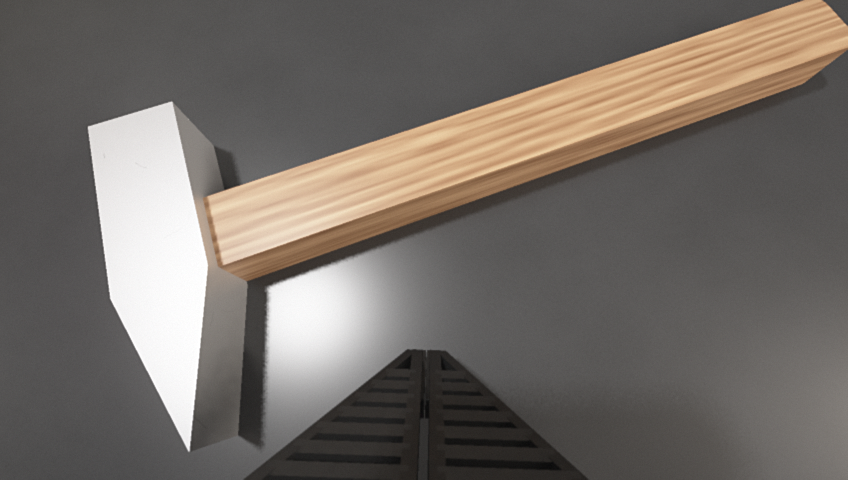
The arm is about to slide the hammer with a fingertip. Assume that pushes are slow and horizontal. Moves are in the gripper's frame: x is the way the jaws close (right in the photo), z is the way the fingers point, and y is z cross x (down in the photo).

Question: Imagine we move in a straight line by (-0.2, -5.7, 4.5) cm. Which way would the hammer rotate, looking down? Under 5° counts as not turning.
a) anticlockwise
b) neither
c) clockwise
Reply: a
